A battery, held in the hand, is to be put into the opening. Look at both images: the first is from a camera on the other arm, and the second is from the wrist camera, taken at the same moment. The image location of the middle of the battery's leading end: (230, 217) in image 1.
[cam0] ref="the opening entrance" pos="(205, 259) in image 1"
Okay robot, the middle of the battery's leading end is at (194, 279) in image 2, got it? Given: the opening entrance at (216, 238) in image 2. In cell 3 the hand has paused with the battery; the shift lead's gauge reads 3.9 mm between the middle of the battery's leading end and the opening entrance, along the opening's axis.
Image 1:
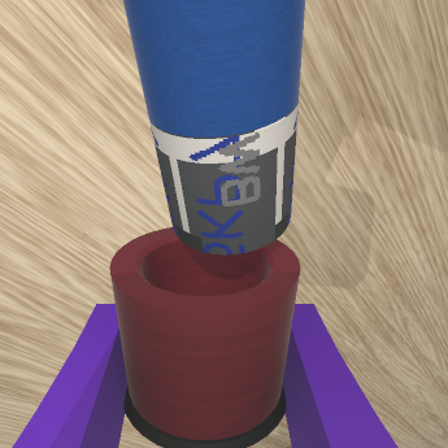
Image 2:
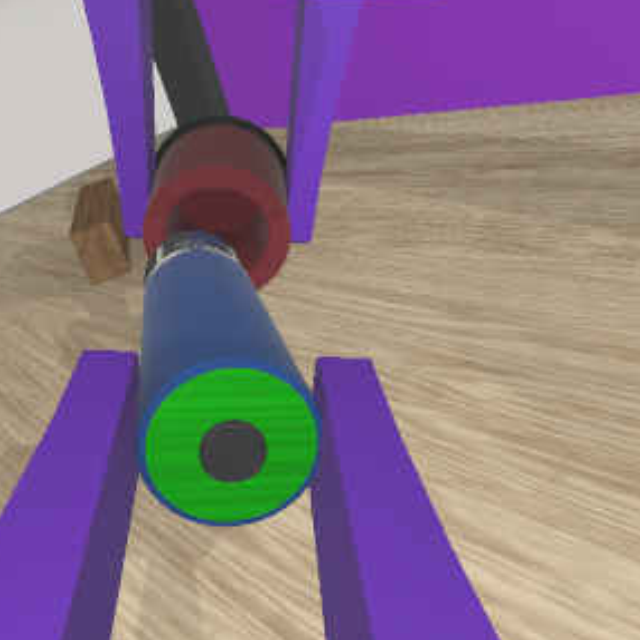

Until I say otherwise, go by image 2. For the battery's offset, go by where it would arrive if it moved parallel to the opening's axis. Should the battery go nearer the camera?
Yes
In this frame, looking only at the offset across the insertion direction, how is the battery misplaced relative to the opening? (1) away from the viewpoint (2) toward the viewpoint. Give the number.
1
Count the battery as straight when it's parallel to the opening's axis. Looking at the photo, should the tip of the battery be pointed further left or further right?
It should be pointed further right.
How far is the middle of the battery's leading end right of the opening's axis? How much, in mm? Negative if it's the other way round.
-3
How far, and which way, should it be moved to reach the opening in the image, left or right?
3 mm right
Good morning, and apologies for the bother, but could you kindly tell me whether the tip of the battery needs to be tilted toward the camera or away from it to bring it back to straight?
Toward
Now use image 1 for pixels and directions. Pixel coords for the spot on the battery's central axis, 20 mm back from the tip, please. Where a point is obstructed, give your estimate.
(219, 74)
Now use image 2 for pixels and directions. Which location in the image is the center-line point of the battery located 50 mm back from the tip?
(218, 385)
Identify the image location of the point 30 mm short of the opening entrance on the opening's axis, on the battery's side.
(210, 327)
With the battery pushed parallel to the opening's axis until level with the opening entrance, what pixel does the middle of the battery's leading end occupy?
(195, 269)
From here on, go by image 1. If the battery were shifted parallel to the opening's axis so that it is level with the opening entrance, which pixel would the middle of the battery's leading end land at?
(229, 240)
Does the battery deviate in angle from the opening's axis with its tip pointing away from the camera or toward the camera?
away
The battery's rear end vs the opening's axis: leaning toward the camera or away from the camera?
toward
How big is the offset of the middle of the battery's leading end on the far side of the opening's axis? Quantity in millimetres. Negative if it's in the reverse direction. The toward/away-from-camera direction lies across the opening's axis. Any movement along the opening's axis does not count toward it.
+7
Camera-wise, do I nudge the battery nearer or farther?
nearer
